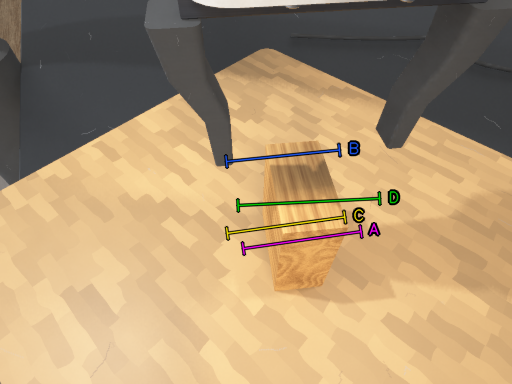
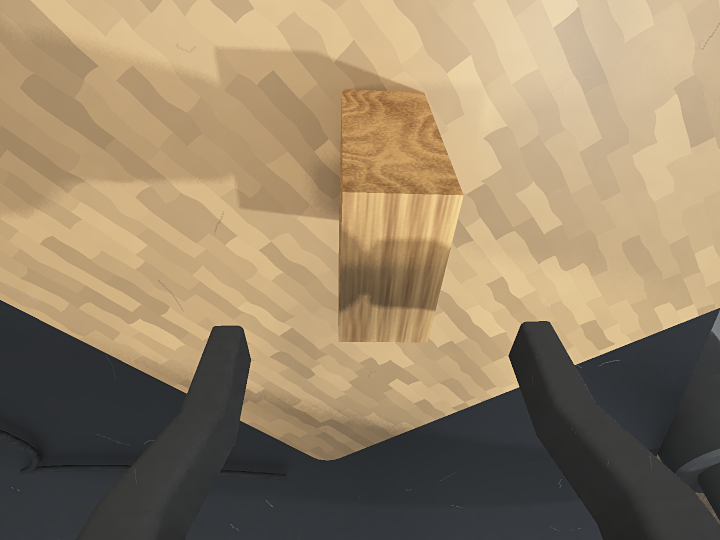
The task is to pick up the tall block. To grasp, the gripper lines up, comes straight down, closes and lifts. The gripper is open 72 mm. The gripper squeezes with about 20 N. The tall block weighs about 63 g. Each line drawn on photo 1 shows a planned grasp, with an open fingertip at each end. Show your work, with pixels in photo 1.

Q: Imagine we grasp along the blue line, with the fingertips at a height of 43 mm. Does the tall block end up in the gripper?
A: Open fingertips: (226, 161) and (339, 150)
Way in: clear.
Between the pads: nothing. They close 5 mm to the side of it.
Answer: No.
